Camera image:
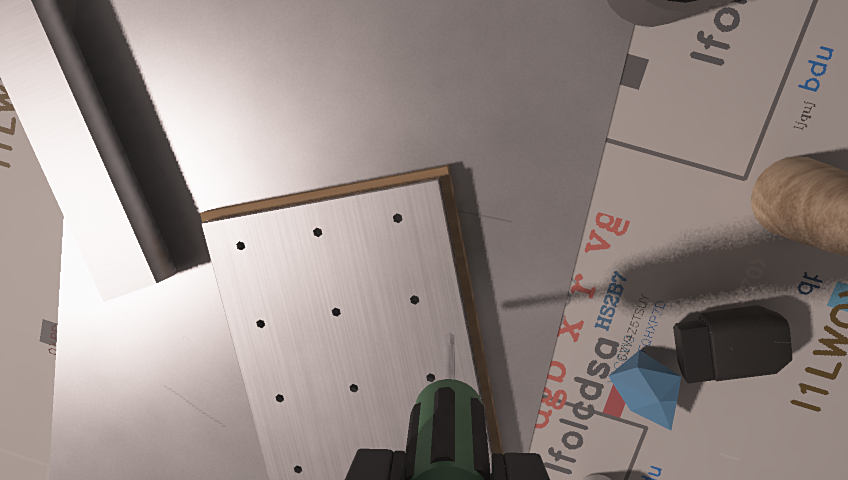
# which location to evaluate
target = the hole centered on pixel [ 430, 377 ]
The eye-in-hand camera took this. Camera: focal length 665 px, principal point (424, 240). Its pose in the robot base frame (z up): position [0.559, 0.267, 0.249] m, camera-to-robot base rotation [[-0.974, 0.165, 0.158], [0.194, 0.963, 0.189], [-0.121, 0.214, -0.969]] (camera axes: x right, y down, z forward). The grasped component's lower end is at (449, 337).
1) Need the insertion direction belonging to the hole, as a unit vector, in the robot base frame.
[0.00, 0.00, -1.00]
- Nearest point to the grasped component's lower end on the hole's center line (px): (427, 389)
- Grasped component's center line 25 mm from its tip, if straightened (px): (443, 364)
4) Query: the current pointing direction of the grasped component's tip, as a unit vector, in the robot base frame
[0.07, -0.03, -1.00]
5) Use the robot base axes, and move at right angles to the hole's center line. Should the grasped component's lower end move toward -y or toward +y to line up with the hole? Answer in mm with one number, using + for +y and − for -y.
+18.7
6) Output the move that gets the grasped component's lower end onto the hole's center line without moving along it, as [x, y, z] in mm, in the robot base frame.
[11.8, 18.7, 0.0]
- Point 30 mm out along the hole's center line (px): (420, 414)
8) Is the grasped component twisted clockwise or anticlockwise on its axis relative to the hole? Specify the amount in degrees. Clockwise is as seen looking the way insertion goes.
Can't tell exactly from this view: somewhere between 24° clockwise and 4° anticlockwise. I'd look again from closer, or from another side.
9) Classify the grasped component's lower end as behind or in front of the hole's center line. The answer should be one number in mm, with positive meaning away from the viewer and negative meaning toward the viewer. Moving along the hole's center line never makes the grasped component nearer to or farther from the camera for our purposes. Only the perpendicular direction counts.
-21.9
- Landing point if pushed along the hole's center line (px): (452, 327)
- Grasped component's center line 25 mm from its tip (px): (449, 366)
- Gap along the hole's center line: 10.3 mm
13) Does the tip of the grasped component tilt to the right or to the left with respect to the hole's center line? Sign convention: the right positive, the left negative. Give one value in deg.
-5
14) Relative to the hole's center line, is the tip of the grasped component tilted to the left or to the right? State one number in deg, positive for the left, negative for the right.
+5
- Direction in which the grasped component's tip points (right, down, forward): [0.04, -0.23, 0.97]
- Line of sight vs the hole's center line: 25°
